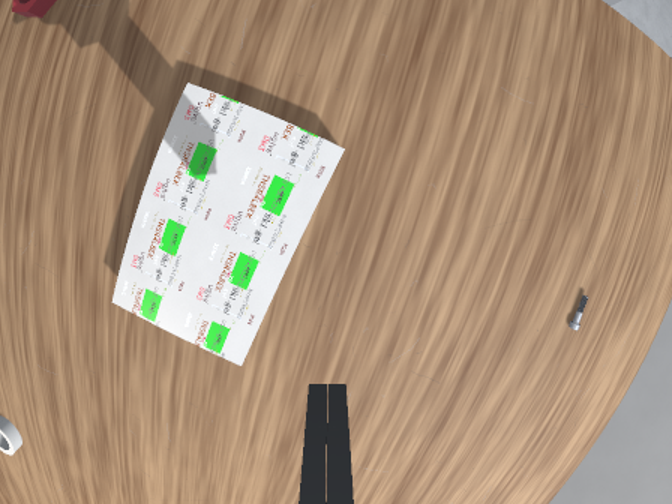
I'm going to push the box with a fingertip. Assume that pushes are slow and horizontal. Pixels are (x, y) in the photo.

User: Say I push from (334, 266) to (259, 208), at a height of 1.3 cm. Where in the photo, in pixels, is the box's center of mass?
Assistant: (217, 227)

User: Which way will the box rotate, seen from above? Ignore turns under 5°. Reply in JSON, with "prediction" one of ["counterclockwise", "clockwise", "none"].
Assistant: {"prediction": "counterclockwise"}
